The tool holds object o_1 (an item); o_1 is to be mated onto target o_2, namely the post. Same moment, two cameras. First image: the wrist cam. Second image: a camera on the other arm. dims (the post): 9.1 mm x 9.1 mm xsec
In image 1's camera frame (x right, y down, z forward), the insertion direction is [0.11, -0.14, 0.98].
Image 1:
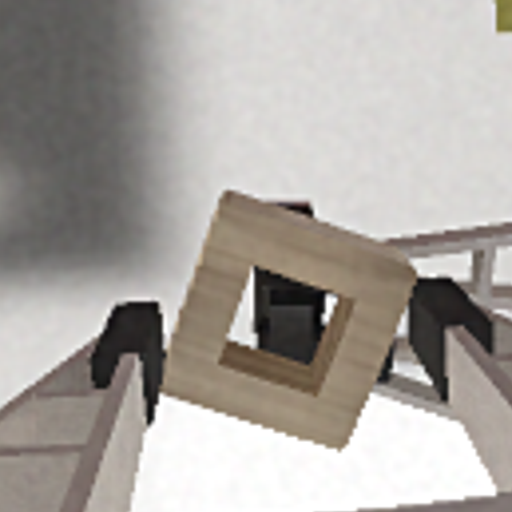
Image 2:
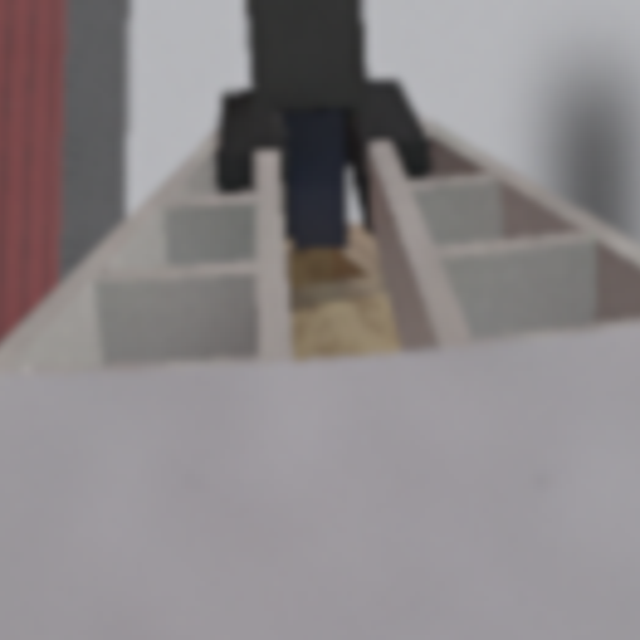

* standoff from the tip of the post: 5.1 mm
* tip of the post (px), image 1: (290, 325)

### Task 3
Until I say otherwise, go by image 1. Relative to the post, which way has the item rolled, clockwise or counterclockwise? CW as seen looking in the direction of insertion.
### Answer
clockwise

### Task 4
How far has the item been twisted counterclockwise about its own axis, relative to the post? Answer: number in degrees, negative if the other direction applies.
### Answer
-19
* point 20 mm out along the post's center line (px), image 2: (327, 355)

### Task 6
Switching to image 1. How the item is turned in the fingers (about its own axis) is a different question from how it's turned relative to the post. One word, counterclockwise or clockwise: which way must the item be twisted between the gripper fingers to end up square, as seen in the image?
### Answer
counterclockwise

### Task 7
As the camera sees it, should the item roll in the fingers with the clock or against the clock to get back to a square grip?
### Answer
against the clock
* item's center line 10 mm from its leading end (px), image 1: (284, 320)
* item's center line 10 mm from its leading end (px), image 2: (292, 325)
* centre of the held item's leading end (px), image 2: (289, 267)
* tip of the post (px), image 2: (321, 240)

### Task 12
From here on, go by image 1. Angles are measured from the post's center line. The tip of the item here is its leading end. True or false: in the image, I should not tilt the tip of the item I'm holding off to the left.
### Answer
True

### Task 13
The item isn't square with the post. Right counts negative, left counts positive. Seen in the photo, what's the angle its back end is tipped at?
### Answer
-3°

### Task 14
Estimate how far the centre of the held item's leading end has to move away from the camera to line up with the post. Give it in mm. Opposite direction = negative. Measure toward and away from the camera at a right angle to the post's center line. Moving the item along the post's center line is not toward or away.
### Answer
5.6

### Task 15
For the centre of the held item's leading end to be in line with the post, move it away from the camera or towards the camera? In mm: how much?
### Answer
5.6 mm away
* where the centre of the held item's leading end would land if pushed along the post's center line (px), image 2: (287, 237)
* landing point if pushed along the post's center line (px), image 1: (281, 300)
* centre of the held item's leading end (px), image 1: (281, 307)
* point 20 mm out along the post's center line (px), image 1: (291, 353)

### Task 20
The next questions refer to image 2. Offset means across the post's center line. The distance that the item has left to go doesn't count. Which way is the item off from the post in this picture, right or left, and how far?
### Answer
Left, 5.3 mm
